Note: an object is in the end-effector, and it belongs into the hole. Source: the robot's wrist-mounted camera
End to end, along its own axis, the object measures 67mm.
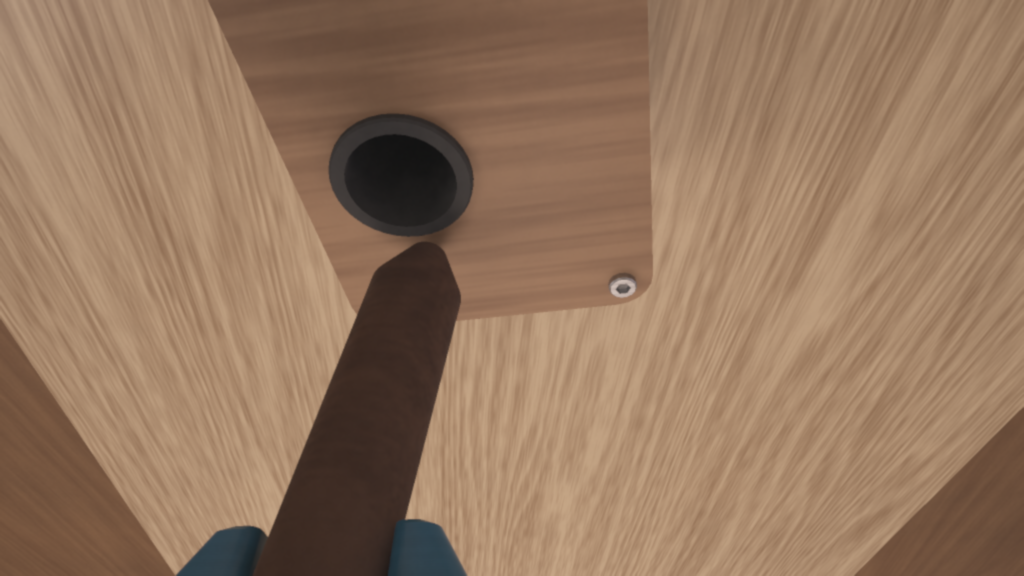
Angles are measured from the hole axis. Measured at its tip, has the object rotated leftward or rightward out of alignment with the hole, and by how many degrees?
Rightward, 6°

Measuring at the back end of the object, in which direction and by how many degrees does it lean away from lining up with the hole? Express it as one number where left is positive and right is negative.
+6°

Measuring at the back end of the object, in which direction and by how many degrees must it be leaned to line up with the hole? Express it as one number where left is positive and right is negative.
-6°

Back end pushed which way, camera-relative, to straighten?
Toward the camera.

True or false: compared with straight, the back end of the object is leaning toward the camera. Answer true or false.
false

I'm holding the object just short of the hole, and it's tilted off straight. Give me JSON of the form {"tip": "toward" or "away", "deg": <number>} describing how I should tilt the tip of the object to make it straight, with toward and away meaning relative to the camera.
{"tip": "away", "deg": 2}

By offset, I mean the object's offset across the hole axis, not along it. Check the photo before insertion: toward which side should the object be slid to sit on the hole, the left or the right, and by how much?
The left, 6.3 mm

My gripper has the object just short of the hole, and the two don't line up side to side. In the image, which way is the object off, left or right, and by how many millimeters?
Right, 6.3 mm

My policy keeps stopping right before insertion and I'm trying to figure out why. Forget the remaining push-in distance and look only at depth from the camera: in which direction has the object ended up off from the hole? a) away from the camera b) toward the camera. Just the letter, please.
a

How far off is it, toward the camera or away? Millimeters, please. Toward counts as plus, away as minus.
-12.5 mm

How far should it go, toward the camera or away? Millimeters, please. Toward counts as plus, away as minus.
+12.5 mm
